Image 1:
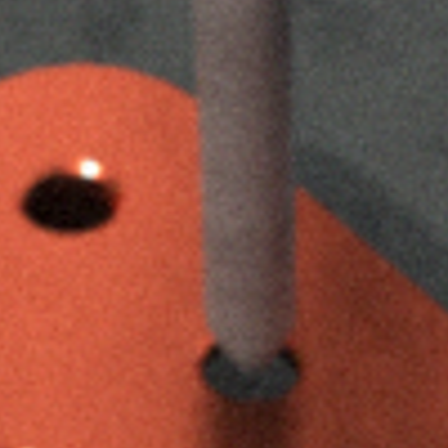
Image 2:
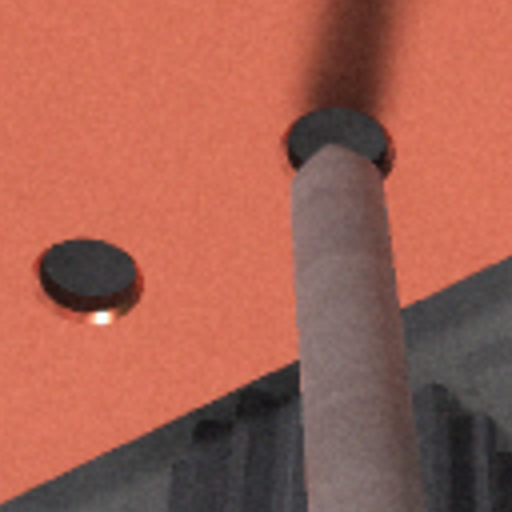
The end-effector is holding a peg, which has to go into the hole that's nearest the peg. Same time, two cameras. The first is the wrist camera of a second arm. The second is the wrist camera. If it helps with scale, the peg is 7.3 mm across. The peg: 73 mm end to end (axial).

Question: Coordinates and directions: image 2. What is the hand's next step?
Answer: Swing the peg's back end 5° left and 3° farther from the camera, pivoting on its tip. Then slide it straight in.
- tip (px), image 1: [252, 360]
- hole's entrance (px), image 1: [250, 361]
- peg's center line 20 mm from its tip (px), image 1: [247, 159]
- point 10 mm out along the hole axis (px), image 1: [255, 270]
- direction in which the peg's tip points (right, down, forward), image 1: [0.03, 0.76, 0.64]
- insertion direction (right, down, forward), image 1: [-0.02, 0.71, 0.71]
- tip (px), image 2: [333, 157]
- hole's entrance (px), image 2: [336, 154]
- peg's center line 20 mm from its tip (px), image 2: [350, 331]
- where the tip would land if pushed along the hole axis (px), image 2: [333, 155]
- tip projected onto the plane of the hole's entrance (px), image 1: [252, 363]
